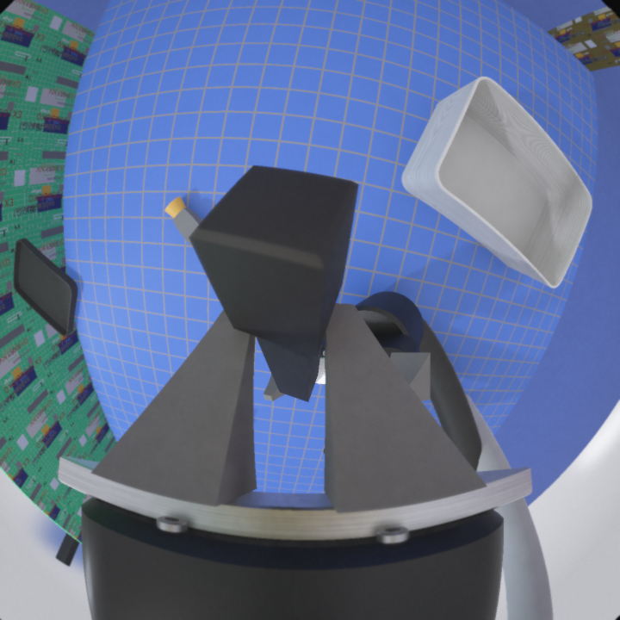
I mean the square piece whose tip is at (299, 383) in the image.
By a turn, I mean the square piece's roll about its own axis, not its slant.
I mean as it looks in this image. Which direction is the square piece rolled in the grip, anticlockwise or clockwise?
clockwise
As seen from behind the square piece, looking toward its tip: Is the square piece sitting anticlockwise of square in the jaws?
no
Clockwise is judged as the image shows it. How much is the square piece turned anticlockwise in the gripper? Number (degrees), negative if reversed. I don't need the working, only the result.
-19
